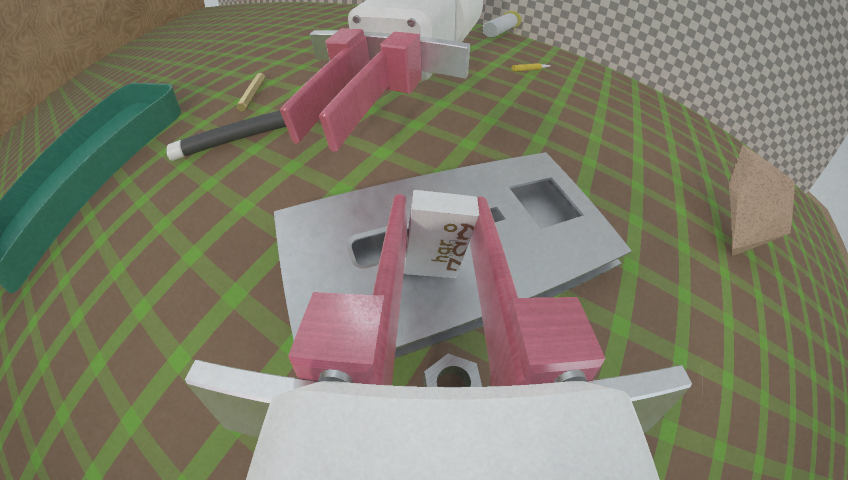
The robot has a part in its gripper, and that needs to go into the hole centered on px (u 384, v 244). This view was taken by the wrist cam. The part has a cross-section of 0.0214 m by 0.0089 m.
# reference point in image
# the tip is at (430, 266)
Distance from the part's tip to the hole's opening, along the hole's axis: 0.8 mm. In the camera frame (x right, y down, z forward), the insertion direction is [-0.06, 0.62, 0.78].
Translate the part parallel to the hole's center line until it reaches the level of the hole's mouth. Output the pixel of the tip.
(430, 268)
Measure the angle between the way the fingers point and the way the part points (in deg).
70.7°
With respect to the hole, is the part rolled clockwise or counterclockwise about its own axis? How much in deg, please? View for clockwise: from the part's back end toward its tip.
Clockwise, 23.1°
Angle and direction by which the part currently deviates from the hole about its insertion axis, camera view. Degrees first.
23.1° clockwise
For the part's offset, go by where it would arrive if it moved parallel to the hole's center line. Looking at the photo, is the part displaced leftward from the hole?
No
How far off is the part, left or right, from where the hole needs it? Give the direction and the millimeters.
19.6 mm right
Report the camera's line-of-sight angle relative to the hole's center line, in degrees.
37.7°
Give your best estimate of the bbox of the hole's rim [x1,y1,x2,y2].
[349, 224, 420, 266]
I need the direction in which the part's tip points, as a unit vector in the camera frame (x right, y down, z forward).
[-0.12, 0.61, 0.78]
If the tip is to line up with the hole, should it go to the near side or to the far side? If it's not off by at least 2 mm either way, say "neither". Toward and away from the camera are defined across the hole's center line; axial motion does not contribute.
Far side
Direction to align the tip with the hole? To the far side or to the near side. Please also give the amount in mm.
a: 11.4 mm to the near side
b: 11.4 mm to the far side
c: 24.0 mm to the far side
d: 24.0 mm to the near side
b
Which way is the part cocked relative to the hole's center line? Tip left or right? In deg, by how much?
Left, 3.3°
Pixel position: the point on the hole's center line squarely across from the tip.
(384, 243)
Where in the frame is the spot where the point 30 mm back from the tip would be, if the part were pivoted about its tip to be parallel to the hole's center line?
(437, 217)
